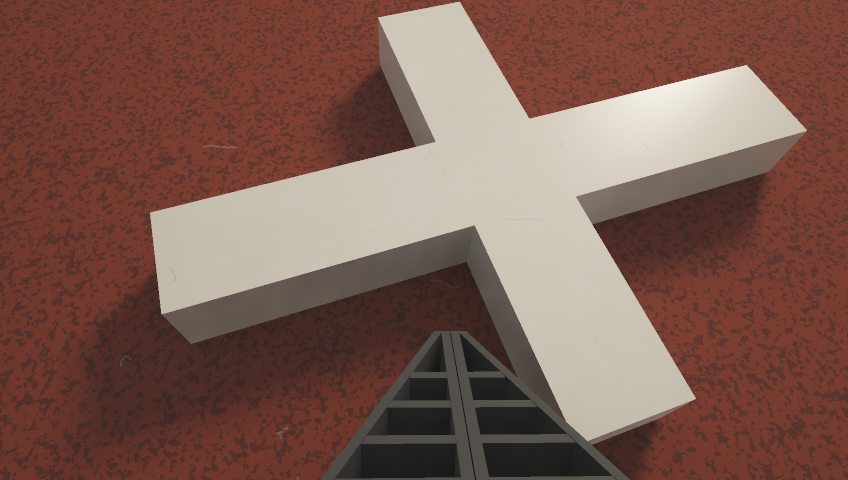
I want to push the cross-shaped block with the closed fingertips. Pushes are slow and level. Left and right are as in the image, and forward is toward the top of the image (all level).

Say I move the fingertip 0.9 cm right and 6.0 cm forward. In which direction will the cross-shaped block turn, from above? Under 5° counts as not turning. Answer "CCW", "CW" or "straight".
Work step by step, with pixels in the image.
The push goes from (449, 353) to (477, 144).
In the image, it goes mostly up.
The center of mass is at (498, 189).
The push's line passes left of the center of mass.
Pushing up, left of the center of mass, turns it clockwise.
Answer: CW
